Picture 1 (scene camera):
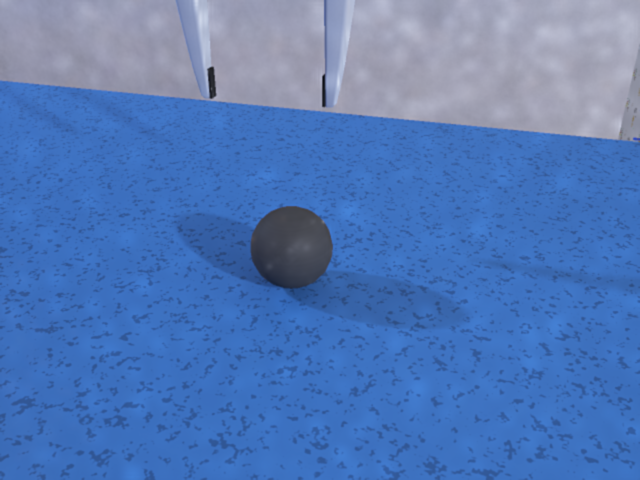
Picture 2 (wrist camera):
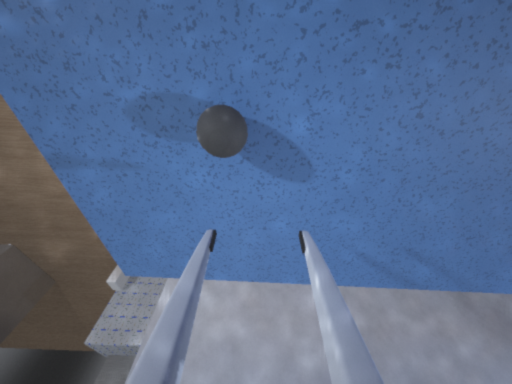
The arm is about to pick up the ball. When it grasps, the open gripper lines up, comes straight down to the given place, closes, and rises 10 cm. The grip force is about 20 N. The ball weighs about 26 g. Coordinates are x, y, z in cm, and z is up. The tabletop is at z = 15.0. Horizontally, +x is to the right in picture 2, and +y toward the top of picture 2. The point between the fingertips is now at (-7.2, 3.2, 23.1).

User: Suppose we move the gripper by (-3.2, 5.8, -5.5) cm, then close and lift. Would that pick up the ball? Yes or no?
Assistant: Yes

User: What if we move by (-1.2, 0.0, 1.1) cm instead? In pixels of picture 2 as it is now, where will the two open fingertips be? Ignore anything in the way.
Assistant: (198, 242) and (285, 243)

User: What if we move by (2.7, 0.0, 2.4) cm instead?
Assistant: (248, 258) and (343, 260)

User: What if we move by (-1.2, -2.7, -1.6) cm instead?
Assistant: (211, 237) and (279, 238)

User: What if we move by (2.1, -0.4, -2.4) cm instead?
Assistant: (244, 215) and (316, 216)

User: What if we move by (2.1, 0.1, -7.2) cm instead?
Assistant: (247, 181) and (306, 181)

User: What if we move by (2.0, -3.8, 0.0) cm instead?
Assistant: (242, 259) and (314, 260)

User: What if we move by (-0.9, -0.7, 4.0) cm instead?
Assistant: (193, 285) and (294, 287)

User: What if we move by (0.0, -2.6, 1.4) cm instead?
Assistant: (217, 266) and (297, 267)
